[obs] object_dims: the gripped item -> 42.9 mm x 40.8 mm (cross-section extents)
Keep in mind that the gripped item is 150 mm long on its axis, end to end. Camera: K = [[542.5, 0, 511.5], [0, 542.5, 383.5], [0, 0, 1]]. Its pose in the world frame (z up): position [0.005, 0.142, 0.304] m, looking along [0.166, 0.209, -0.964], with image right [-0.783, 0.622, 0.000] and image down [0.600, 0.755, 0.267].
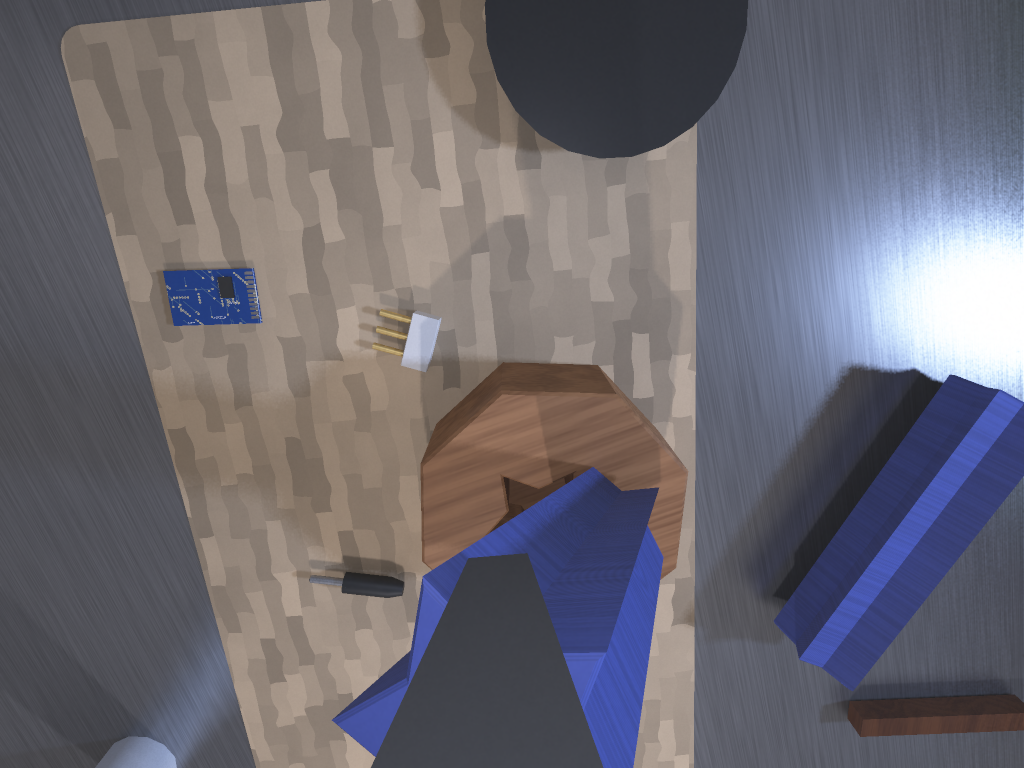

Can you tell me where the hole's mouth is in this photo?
(540, 519)
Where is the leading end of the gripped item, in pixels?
(613, 520)
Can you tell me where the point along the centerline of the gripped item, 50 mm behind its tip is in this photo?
(593, 552)
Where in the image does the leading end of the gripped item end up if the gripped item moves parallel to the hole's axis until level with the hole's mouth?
(610, 510)
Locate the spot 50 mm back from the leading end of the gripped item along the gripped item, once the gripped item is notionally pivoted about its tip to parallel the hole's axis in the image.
(643, 603)
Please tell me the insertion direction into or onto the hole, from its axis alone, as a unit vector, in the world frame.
[0.00, 0.00, -1.00]
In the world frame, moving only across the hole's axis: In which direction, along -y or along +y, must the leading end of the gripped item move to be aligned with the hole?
-y
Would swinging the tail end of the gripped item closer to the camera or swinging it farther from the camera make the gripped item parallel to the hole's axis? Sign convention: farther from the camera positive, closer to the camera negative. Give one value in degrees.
21
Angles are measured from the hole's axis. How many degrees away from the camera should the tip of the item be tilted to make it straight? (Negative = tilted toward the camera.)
-21°
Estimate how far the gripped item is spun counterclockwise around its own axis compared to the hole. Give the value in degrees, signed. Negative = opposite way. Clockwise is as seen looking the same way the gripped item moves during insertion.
-15
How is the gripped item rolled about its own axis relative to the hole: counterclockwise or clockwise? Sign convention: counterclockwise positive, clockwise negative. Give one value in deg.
-15
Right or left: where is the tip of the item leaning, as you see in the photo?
right
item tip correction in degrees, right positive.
-13
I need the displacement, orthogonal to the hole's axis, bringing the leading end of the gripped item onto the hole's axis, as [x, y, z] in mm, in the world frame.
[25.1, -14.6, 0.0]
